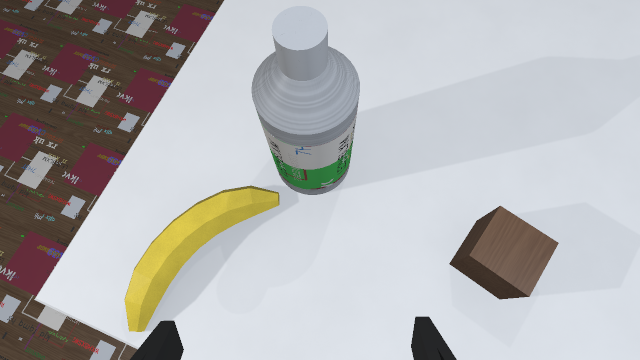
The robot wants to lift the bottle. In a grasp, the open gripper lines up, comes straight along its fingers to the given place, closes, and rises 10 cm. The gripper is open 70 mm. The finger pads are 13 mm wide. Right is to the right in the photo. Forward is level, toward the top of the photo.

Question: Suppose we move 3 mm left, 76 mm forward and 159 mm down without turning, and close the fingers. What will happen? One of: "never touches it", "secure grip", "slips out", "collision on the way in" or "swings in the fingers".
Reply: never touches it

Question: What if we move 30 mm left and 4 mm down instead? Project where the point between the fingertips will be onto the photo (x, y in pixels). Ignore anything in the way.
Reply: [199, 333]

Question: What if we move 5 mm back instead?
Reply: [295, 350]

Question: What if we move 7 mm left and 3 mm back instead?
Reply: [270, 345]

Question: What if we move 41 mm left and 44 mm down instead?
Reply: [205, 328]
